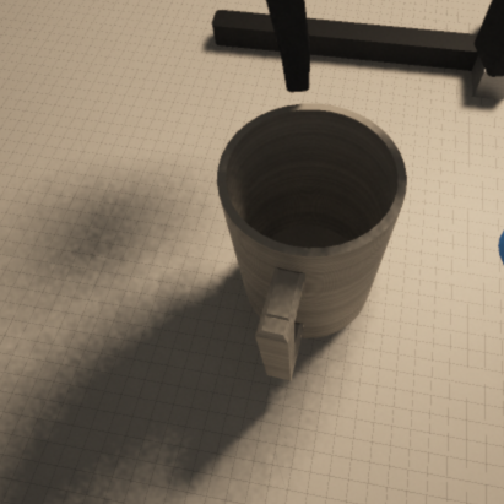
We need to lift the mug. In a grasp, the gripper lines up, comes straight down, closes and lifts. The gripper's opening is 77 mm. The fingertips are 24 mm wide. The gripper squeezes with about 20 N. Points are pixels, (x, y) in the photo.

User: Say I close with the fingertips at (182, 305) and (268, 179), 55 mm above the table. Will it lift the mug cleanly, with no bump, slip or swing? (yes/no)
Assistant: no
